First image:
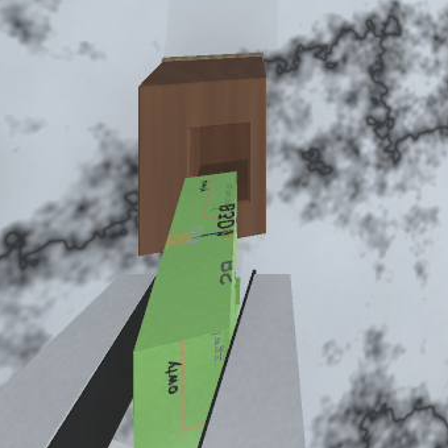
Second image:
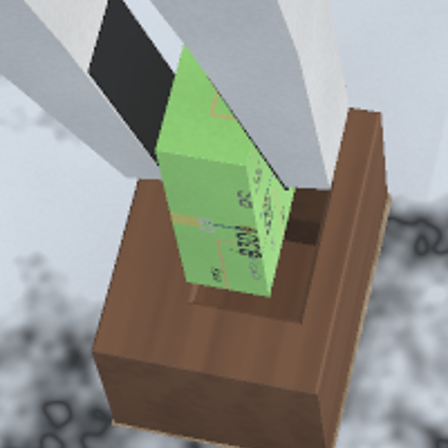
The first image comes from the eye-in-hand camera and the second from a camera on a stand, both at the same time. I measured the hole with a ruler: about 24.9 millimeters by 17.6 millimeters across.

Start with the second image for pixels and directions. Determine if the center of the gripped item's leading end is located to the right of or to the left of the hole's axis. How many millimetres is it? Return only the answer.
Left, 2.9 mm

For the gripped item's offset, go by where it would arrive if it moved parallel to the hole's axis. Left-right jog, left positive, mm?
-2.9 mm

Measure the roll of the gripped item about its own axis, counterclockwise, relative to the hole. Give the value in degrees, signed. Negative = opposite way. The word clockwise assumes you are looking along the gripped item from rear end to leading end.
0.2

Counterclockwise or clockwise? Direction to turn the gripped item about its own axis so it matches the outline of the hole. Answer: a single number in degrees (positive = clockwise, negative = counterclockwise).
0.2

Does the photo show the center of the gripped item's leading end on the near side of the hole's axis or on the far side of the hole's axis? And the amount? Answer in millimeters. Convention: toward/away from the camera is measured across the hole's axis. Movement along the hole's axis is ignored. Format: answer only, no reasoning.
Near side, 4.3 mm

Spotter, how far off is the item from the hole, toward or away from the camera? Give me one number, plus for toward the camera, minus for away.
+4.3 mm

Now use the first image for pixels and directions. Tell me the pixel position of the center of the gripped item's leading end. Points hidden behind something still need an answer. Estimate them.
(211, 211)

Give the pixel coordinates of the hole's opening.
(219, 166)

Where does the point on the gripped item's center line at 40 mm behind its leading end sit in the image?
(190, 358)

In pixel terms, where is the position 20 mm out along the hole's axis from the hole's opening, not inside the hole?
(214, 204)

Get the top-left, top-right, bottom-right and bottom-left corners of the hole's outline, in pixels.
(189, 130), (248, 124), (247, 201), (189, 209)

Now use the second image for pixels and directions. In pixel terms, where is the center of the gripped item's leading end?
(242, 230)

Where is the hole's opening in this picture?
(262, 240)

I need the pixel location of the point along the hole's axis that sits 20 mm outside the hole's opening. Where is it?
(253, 188)

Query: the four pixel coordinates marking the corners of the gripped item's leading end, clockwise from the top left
(216, 165), (297, 179), (269, 297), (186, 281)

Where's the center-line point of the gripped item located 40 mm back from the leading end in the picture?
(221, 117)

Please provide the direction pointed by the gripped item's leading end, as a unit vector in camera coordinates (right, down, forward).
[0.10, 0.52, 0.85]

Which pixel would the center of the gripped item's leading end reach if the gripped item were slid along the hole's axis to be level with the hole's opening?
(249, 267)

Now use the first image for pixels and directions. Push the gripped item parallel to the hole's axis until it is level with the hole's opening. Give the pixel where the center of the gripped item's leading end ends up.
(215, 182)

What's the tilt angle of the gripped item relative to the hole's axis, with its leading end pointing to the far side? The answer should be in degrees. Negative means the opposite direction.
0.0

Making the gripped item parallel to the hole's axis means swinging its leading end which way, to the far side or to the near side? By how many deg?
0.0°
